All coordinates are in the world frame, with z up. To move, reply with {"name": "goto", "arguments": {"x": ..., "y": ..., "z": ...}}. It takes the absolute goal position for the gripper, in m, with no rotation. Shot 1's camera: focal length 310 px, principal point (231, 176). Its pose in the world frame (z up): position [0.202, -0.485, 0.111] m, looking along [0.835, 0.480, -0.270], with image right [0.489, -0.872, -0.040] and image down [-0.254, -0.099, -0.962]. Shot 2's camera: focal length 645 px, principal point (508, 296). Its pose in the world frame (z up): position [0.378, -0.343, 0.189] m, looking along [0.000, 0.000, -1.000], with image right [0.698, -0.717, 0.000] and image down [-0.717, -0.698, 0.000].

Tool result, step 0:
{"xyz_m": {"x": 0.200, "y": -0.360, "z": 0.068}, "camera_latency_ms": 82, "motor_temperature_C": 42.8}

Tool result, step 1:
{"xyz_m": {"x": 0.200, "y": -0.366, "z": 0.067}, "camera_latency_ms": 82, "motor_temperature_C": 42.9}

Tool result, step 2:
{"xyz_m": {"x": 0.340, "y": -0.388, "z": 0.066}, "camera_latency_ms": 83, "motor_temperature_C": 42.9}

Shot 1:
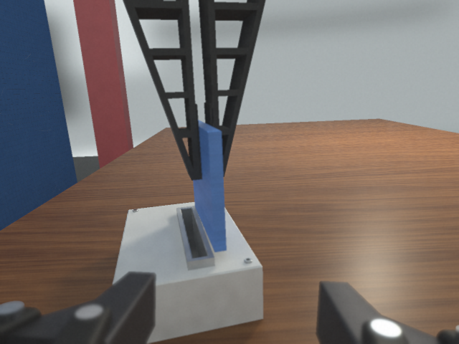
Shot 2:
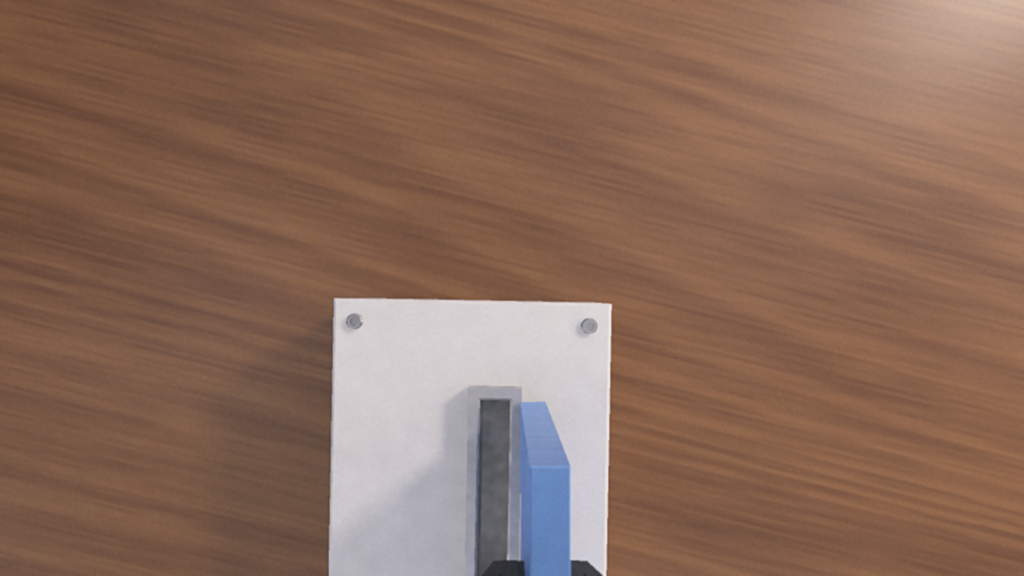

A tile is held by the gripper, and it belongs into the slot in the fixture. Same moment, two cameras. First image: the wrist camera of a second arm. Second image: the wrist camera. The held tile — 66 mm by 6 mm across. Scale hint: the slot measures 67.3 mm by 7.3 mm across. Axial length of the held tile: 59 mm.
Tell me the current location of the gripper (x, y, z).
{"x": 0.340, "y": -0.388, "z": 0.066}
